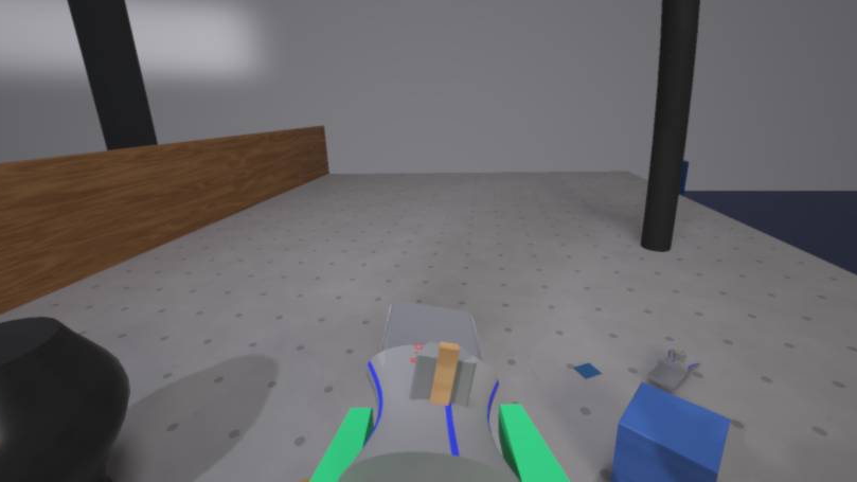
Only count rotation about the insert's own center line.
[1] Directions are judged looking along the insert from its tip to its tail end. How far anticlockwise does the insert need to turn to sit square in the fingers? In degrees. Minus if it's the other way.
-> -11
